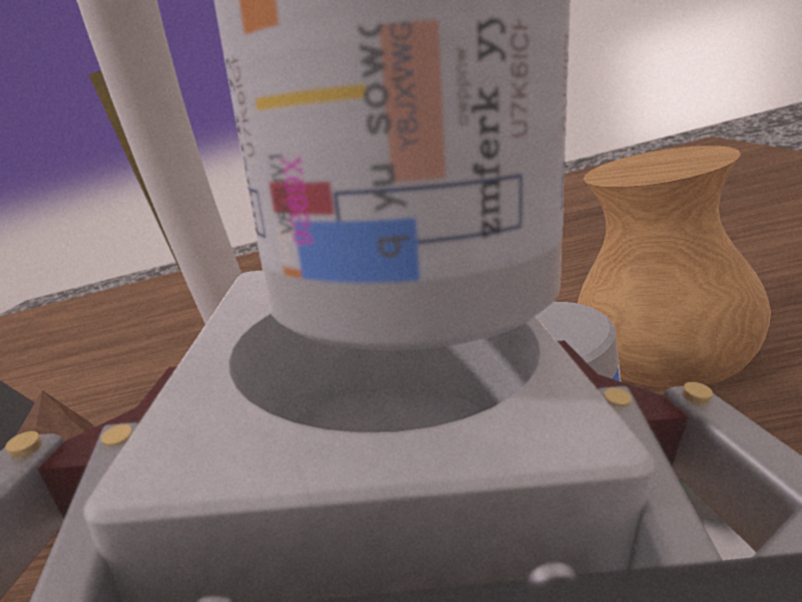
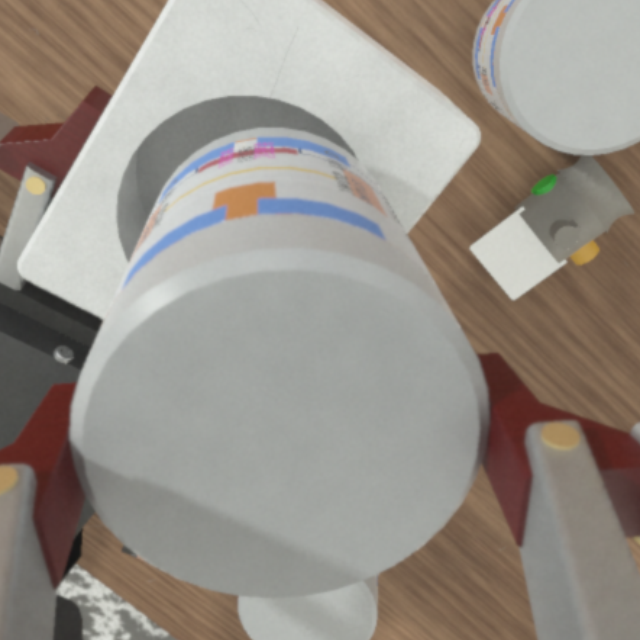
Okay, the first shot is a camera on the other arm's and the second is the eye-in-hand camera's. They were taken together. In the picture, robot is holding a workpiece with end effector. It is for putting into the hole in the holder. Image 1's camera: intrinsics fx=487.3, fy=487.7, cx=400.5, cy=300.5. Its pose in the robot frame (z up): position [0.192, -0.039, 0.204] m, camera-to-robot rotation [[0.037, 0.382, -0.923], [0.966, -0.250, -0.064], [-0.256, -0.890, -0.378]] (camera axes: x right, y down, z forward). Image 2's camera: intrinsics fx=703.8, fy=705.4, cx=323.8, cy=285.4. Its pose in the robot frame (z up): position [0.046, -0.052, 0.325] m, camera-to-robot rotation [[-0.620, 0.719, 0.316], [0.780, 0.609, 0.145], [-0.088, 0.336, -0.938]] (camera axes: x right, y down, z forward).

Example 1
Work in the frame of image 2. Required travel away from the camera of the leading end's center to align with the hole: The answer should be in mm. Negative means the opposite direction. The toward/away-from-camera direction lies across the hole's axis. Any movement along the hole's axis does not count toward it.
-2.3
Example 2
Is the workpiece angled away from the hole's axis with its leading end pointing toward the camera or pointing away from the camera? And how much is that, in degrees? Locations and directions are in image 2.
away, 4°
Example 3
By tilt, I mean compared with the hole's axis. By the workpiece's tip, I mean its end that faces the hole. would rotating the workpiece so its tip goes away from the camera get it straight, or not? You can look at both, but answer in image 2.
no
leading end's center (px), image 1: (413, 293)
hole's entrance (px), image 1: (385, 338)
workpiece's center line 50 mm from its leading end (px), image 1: (393, 18)
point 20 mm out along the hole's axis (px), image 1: (380, 245)
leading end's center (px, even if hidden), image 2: (273, 248)
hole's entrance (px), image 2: (247, 224)
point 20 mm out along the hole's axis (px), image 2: (247, 259)
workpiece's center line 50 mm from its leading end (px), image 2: (279, 351)
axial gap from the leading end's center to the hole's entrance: 9.1 mm
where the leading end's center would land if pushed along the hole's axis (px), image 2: (272, 232)
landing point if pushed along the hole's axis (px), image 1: (414, 333)
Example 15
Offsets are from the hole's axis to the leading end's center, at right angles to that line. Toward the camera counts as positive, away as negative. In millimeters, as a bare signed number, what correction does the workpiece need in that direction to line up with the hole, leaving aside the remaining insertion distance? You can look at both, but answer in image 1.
1.9
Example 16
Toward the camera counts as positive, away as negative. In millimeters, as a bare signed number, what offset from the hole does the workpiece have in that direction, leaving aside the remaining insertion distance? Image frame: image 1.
-1.9
